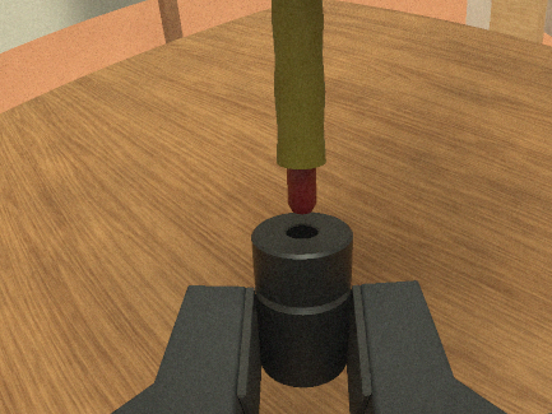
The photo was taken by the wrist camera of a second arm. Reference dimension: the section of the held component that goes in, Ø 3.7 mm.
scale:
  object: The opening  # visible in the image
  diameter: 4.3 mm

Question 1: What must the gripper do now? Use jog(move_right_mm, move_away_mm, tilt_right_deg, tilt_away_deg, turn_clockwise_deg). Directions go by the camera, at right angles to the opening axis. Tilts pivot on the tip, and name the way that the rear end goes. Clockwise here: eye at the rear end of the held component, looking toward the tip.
jog(-0.1, -0.1, 0, 0, 0)
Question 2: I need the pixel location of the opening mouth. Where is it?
(302, 231)
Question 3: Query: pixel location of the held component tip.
(302, 210)
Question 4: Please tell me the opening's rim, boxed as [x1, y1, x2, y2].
[286, 224, 318, 238]
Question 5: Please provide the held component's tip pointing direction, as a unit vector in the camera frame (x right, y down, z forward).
[0.03, 0.97, 0.25]
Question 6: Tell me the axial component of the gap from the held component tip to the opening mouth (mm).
3 mm
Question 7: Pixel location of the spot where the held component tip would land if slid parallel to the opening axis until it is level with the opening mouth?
(302, 230)
